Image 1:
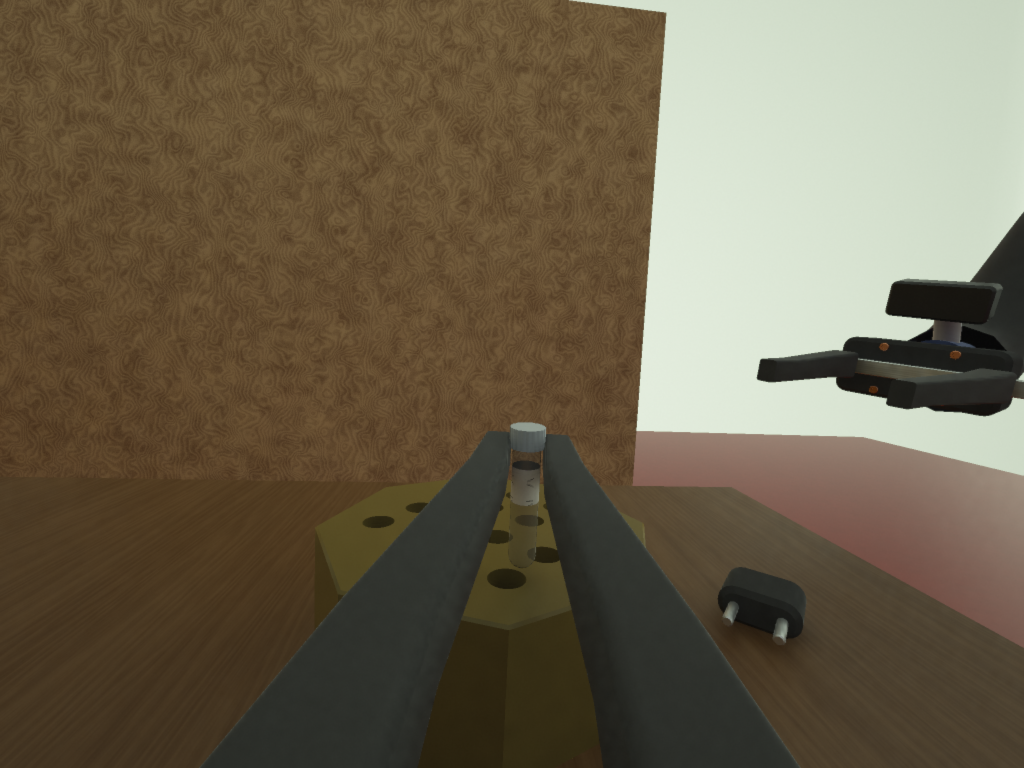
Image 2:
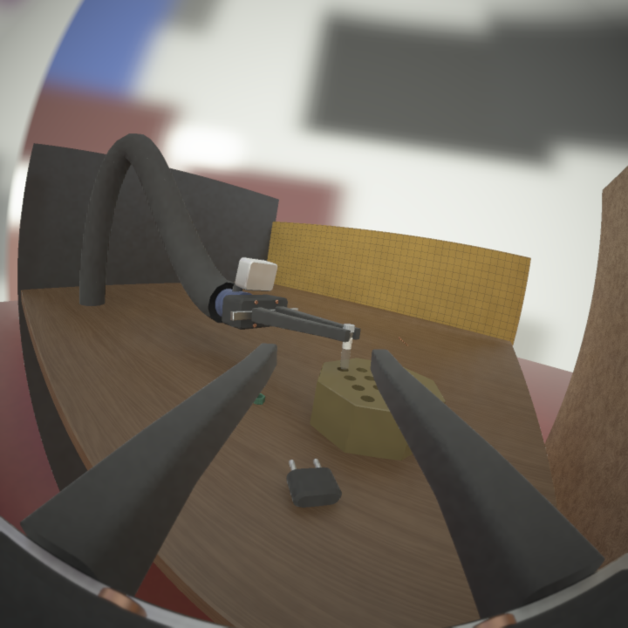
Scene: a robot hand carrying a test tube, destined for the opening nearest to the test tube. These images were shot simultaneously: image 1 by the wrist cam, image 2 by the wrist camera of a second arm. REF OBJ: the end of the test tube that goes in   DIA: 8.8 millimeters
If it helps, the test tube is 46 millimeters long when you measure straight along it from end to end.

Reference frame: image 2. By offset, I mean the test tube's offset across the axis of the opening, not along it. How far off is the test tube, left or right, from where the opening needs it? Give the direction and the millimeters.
1 mm right
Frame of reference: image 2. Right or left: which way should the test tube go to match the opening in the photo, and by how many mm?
Left, 1 mm
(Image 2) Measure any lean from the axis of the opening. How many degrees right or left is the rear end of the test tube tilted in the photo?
4° left.
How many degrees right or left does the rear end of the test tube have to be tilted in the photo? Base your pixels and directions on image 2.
4° right.
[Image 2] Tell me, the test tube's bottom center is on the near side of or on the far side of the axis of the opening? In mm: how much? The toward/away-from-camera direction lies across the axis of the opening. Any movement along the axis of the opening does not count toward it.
near side, 6 mm
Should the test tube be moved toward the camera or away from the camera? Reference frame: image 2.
away from the camera
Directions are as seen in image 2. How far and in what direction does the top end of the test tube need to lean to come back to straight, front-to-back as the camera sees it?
2° toward the camera
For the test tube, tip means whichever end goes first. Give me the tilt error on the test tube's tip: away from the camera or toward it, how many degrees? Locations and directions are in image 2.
Toward the camera, 2°
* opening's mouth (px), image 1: (506, 578)
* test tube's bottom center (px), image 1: (521, 565)
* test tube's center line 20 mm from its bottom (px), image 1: (524, 507)
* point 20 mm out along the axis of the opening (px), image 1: (509, 516)
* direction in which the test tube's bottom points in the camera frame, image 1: [-0.04, 0.99, 0.16]
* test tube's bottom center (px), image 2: (343, 369)
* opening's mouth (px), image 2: (342, 369)
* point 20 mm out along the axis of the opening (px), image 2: (346, 351)
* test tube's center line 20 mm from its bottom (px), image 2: (346, 350)
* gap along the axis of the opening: 2 mm
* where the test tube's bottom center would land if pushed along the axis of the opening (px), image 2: (343, 371)
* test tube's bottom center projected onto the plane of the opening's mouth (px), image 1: (520, 572)
